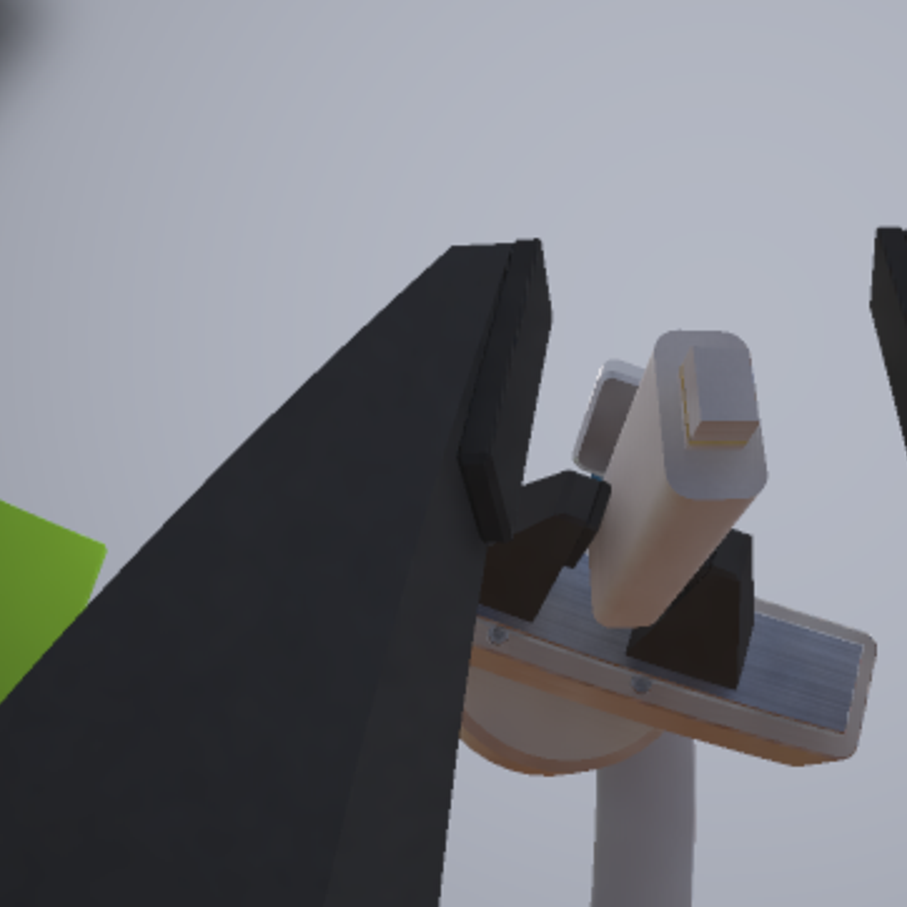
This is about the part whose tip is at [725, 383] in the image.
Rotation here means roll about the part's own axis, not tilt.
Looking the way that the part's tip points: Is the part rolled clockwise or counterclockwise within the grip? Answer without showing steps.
Clockwise

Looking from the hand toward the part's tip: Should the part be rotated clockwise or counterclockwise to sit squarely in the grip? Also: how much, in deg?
Counterclockwise, 21°

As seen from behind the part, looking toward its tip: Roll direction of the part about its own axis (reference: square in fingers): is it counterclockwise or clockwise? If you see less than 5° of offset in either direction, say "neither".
Clockwise
